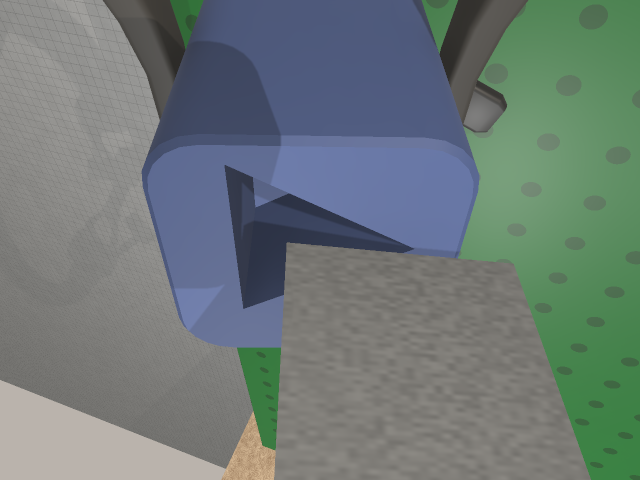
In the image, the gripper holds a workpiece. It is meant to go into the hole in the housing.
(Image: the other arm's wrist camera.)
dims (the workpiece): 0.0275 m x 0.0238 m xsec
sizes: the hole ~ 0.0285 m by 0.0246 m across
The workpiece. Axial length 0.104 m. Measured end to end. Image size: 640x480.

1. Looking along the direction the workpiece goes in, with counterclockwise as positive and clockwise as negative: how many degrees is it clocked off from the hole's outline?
23°
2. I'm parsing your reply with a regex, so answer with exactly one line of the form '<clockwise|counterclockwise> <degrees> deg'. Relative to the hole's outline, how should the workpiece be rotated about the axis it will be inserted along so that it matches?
clockwise 23 deg
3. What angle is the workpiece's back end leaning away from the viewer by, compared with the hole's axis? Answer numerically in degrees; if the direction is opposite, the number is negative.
-1
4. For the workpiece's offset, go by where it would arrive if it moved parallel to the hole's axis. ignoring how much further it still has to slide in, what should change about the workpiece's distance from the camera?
make it closer
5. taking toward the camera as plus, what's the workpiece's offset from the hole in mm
-1.6 mm
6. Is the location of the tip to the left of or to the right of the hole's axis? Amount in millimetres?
right, 12.0 mm
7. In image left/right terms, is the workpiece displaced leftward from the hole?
No
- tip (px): (387, 295)
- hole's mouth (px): (295, 247)
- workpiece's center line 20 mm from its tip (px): (406, 449)
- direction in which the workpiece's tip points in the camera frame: [-0.01, -0.69, 0.72]
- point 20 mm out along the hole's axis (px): (289, 380)
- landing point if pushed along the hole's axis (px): (382, 252)
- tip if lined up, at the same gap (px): (293, 290)
